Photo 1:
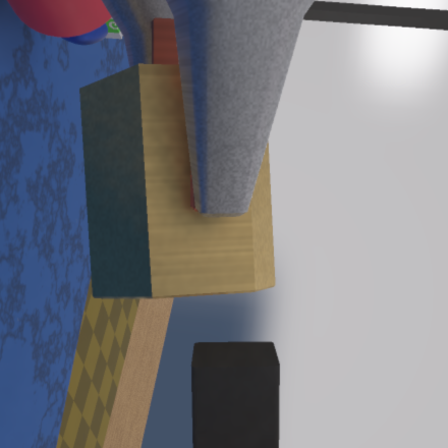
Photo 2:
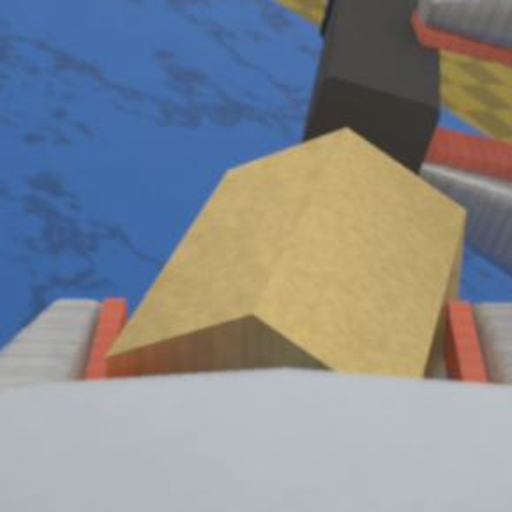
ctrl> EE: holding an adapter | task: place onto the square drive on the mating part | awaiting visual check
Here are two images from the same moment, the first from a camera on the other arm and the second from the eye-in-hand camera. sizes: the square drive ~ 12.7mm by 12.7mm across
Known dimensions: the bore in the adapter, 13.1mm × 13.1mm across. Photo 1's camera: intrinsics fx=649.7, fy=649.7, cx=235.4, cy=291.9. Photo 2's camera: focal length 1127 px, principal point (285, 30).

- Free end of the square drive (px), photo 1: (234, 353)
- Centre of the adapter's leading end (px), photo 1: (187, 292)
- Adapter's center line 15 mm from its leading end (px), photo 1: (181, 190)
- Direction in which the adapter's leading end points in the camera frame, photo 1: [0.05, 1.00, 0.05]
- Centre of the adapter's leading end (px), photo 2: (342, 247)
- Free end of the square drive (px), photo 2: (366, 143)
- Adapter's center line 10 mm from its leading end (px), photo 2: (316, 307)
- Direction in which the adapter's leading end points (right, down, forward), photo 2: [0.28, -0.38, 0.88]
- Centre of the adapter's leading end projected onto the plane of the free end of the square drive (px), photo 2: (348, 197)
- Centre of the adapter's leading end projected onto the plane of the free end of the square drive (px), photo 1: (188, 354)
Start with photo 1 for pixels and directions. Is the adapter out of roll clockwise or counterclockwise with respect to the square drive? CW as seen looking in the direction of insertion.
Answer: Counterclockwise
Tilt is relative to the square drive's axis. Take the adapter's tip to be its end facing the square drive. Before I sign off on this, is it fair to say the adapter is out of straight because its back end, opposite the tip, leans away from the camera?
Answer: Yes
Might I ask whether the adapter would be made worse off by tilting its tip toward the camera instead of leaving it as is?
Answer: Yes
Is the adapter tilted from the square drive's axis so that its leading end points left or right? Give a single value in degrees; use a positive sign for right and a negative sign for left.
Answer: 2
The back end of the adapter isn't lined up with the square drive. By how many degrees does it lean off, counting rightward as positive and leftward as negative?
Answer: -2°
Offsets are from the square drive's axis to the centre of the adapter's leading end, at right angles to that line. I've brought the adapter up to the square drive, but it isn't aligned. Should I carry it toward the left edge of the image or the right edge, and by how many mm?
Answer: The right edge, 7 mm
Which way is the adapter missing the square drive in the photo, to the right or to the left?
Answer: It's missing it to the left.
